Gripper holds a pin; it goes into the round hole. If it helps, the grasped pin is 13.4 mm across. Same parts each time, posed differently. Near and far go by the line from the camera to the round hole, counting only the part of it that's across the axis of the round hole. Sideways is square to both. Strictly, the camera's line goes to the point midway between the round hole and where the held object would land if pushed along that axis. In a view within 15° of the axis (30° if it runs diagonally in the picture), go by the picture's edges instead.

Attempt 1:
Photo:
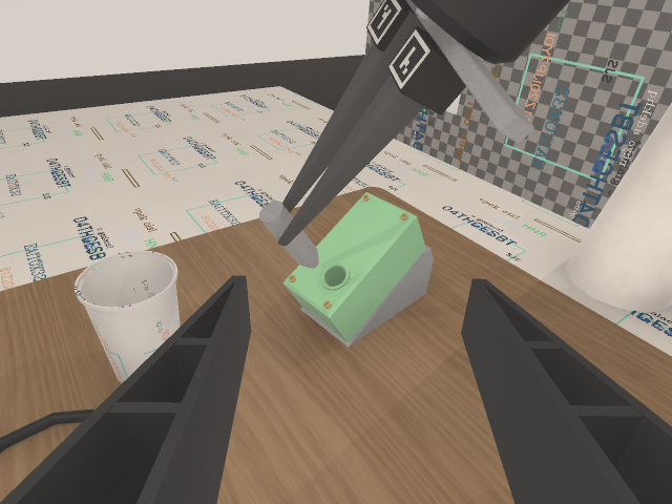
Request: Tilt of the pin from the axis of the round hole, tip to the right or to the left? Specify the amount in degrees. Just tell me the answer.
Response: right, 3.5°
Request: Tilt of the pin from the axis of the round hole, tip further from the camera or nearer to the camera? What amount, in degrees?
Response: nearer, 5.2°
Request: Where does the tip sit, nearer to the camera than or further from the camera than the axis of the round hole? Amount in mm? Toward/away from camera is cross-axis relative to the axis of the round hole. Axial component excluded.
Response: nearer, 0.1 mm
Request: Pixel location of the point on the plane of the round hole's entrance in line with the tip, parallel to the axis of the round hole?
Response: (325, 281)

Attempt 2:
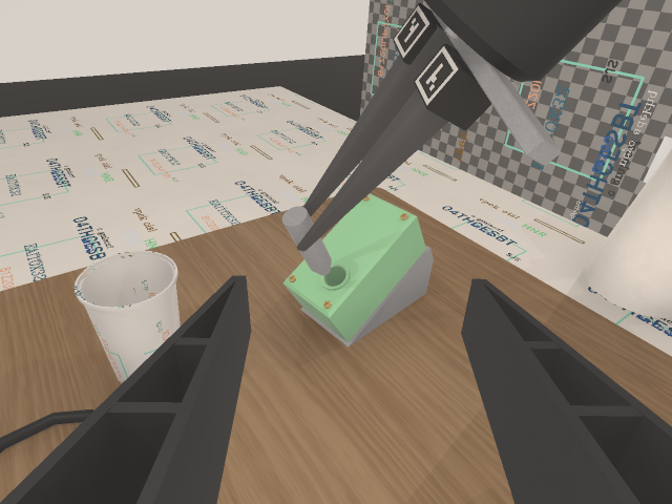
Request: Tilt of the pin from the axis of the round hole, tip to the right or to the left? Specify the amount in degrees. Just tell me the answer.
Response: left, 2.9°
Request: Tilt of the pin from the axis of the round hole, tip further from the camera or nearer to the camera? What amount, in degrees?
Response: nearer, 3.7°
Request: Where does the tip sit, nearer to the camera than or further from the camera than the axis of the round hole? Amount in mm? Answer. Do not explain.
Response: nearer, 3.4 mm
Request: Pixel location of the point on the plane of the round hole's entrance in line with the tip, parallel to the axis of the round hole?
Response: (332, 282)

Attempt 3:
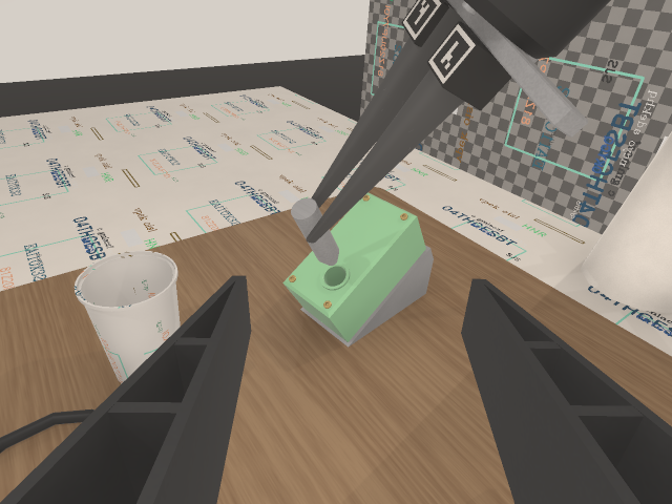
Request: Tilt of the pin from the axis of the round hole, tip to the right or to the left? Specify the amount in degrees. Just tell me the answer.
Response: left, 1.9°
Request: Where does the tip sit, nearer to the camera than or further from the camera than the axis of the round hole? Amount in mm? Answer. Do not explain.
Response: nearer, 2.8 mm
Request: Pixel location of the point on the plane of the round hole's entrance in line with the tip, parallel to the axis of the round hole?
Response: (341, 275)

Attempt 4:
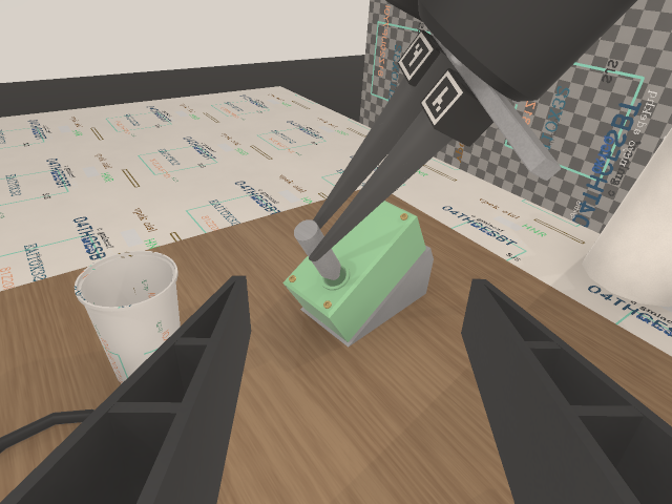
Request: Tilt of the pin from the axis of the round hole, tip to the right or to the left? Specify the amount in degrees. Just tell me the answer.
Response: 0.0°
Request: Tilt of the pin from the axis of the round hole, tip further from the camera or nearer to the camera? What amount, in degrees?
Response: 0.0°
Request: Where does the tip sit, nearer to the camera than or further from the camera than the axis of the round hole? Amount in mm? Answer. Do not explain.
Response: 0.0 mm
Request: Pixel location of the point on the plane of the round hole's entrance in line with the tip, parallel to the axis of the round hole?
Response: (334, 275)

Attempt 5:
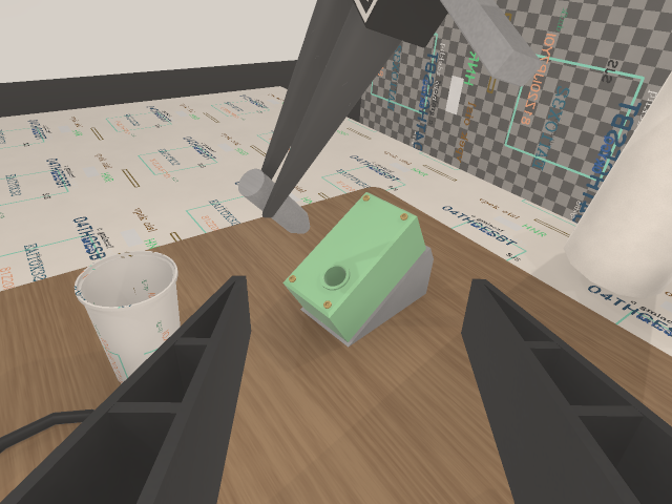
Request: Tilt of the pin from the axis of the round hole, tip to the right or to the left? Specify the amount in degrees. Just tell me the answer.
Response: right, 10.7°
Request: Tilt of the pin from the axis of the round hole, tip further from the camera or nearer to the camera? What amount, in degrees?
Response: further, 5.8°
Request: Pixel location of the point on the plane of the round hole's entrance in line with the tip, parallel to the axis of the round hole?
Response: (334, 275)

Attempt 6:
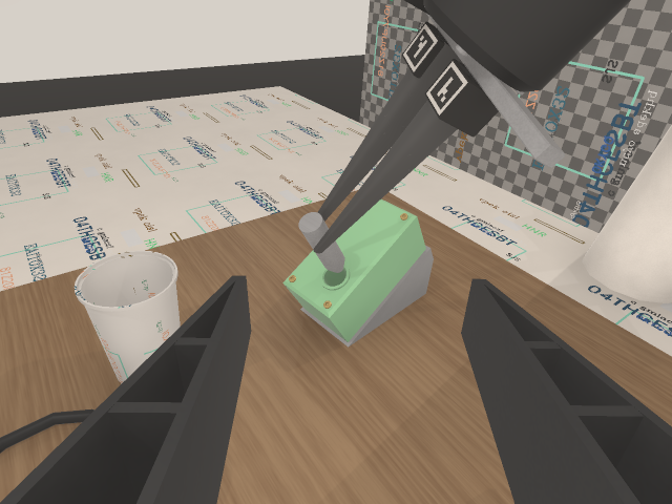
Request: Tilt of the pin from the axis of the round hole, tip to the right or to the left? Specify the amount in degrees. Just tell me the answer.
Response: right, 0.1°
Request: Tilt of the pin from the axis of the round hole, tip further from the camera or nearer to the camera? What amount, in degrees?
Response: 0.0°
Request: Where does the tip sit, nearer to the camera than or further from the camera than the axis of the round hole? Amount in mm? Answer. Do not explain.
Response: further, 3.0 mm
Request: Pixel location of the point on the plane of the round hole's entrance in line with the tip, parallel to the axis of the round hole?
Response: (338, 268)

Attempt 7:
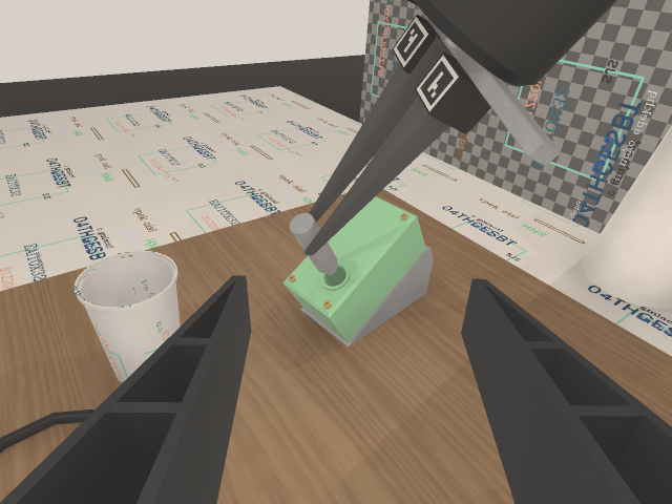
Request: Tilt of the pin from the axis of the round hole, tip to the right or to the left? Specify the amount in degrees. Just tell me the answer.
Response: 0.0°
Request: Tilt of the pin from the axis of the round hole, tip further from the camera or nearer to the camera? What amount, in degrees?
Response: further, 0.2°
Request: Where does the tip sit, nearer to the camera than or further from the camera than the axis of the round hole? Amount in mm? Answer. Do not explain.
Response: further, 0.2 mm
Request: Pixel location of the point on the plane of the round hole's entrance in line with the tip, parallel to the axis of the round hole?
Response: (334, 275)

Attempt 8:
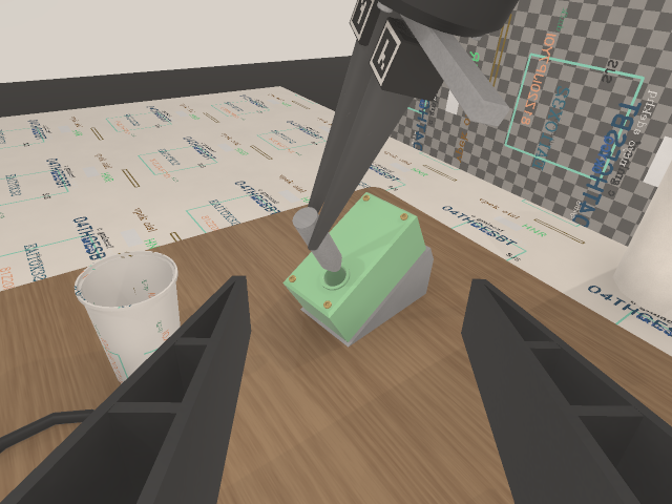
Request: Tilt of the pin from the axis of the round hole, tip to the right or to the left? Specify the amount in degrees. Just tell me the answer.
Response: right, 0.1°
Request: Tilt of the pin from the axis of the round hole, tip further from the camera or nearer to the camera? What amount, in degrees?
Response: nearer, 1.2°
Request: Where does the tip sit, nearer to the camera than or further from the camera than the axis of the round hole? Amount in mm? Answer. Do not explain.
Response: nearer, 2.8 mm
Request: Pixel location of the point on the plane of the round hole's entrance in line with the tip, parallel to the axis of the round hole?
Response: (340, 275)
